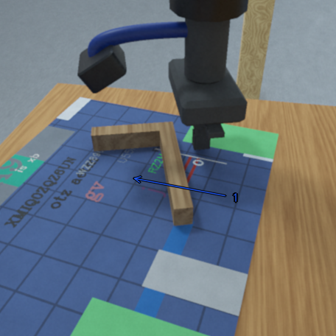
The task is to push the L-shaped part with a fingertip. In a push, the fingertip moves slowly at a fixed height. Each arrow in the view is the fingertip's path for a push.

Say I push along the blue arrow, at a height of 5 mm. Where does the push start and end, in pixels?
From [225, 195] to [134, 178]

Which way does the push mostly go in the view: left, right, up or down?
left

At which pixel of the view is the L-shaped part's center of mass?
[155, 155]

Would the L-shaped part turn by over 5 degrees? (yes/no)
yes
